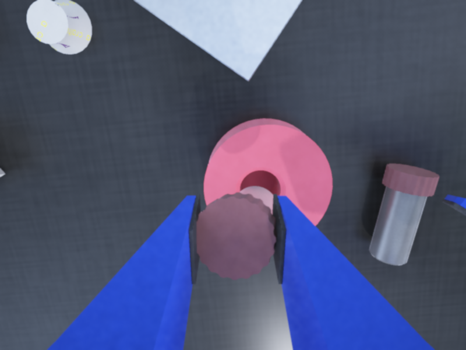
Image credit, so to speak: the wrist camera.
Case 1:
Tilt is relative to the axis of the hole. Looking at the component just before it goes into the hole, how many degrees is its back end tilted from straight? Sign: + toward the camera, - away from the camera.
+14°
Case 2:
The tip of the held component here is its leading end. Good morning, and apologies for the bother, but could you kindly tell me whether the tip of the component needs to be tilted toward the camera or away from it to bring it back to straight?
Toward
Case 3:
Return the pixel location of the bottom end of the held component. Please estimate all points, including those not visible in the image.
(255, 208)
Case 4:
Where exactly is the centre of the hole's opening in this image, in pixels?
(260, 191)
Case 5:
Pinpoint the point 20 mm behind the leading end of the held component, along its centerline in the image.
(247, 218)
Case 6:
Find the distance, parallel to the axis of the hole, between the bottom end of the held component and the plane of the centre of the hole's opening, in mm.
16.7 mm
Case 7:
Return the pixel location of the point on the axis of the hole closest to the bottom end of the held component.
(263, 205)
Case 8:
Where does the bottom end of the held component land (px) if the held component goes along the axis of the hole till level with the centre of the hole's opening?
(253, 194)
